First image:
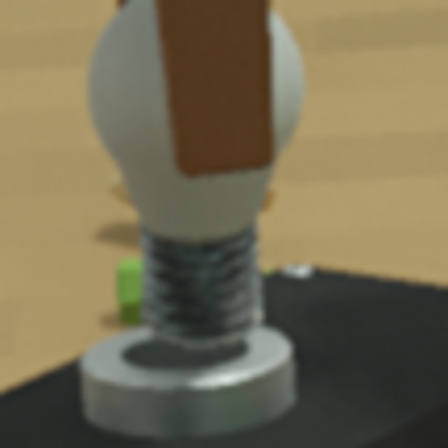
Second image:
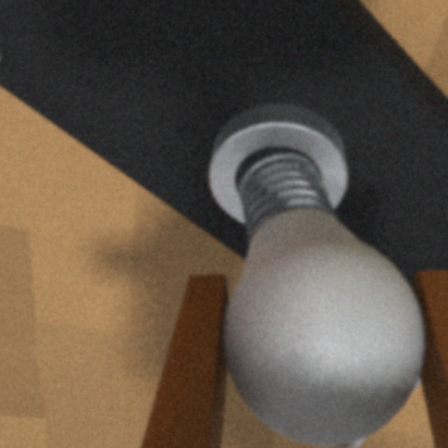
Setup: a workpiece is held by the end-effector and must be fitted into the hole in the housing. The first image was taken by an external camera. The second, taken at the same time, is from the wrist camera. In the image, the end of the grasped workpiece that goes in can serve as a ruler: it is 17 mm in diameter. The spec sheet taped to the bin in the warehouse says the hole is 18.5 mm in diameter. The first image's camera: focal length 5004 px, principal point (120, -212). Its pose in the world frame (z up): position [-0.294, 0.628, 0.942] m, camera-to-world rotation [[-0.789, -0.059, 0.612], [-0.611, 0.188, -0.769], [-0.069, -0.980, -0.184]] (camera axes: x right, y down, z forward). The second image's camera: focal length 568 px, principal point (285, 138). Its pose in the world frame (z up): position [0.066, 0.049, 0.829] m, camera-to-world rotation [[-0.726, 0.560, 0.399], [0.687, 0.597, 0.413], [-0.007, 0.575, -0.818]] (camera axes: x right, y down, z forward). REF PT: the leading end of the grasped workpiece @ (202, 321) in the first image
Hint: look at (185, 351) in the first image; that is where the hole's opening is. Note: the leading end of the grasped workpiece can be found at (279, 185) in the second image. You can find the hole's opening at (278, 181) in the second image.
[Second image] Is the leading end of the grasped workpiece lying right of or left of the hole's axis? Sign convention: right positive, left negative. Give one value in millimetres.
0
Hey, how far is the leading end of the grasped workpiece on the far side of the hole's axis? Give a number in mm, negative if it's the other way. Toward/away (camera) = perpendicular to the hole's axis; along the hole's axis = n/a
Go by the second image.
-3
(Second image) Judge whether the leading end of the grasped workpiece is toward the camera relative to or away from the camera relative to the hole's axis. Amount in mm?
toward, 3 mm
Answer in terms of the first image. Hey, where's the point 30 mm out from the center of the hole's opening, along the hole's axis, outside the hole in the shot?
(171, 142)
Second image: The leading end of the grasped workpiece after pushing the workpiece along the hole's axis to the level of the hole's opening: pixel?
(280, 172)
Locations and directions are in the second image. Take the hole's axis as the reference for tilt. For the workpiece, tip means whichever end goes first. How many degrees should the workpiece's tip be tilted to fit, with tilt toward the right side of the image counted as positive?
11°
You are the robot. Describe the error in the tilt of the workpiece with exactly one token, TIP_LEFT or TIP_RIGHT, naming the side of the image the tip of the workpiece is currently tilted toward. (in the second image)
TIP_LEFT
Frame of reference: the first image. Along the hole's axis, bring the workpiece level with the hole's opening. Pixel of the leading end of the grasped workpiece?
(204, 350)
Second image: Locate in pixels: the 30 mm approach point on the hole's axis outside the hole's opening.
(275, 296)
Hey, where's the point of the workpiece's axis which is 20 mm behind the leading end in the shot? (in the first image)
(198, 191)
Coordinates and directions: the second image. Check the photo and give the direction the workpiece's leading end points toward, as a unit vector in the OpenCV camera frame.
[-0.19, -0.56, 0.81]
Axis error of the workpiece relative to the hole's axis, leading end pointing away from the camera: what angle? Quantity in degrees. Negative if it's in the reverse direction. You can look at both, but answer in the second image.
1
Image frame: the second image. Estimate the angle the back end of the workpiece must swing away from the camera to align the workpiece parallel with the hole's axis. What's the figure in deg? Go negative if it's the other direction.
1
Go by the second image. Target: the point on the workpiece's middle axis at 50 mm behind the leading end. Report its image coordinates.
(349, 425)
